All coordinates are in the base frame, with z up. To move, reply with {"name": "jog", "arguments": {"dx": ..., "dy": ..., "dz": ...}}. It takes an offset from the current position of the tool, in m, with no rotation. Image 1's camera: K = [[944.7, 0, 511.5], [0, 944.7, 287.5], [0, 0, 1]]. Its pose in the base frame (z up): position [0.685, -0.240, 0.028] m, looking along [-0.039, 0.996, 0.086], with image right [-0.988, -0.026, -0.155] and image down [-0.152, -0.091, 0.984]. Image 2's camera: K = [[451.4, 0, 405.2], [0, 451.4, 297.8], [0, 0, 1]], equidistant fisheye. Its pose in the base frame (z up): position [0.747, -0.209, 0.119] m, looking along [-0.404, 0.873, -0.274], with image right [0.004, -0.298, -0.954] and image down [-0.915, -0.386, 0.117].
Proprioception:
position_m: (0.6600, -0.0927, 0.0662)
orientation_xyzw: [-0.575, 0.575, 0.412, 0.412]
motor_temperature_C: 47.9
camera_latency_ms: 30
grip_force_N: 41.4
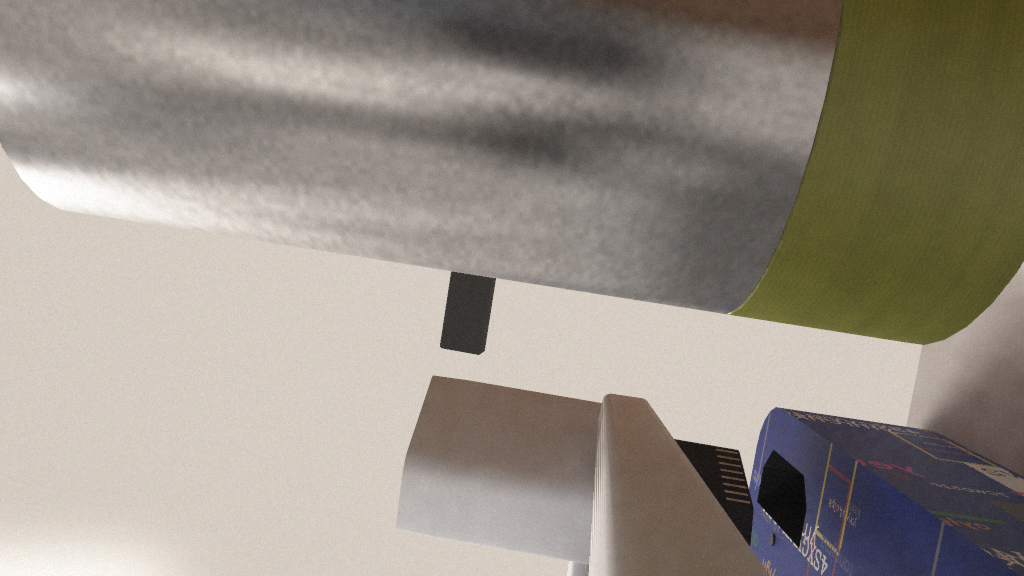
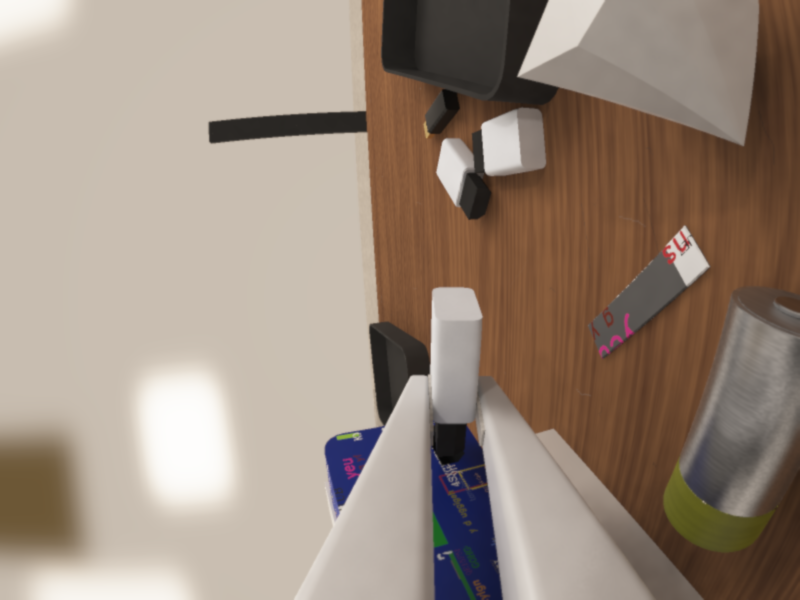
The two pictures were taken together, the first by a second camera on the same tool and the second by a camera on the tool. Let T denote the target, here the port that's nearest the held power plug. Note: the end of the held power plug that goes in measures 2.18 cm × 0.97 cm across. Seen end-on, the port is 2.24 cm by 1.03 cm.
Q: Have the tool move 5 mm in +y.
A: {"name": "jog", "arguments": {"dx": 0.0000, "dy": 0.0050, "dz": 0.0000}}

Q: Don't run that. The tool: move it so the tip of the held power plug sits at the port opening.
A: {"name": "jog", "arguments": {"dx": -0.0087, "dy": 0.0062, "dz": -0.0010}}
